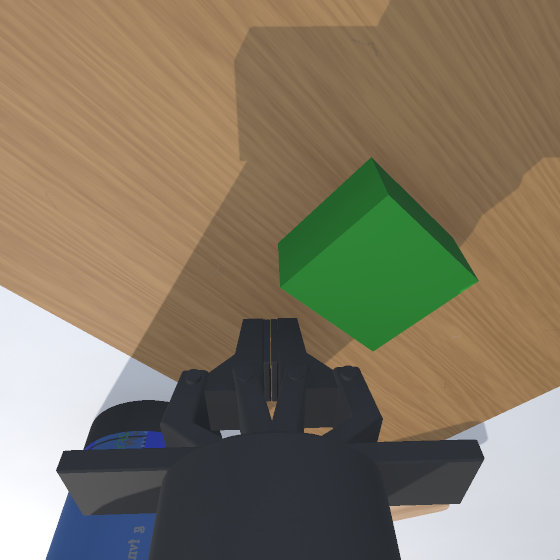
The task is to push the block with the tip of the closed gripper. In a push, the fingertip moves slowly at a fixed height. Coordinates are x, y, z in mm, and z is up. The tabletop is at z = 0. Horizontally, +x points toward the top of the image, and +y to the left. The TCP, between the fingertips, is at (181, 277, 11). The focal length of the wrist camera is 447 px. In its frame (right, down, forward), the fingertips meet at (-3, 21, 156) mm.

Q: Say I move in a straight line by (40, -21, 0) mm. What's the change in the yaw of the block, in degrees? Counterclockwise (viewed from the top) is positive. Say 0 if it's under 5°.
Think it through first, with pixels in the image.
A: The push goes from (270, 338) to (338, 243).
In the image, it goes mostly up.
The center of mass is at (372, 260).
The push's line passes left of the center of mass.
Pushing up, left of the center of mass, turns it clockwise.
Answer: -36

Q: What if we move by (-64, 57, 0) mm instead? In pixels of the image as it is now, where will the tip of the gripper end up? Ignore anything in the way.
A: (141, 443)
